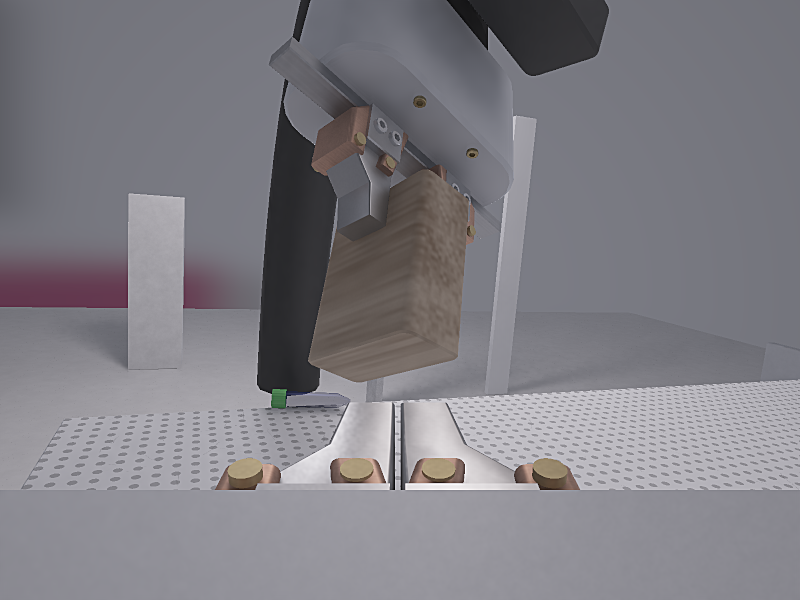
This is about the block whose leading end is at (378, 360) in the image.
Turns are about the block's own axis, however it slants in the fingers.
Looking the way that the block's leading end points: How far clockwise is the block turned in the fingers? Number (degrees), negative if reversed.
4.2
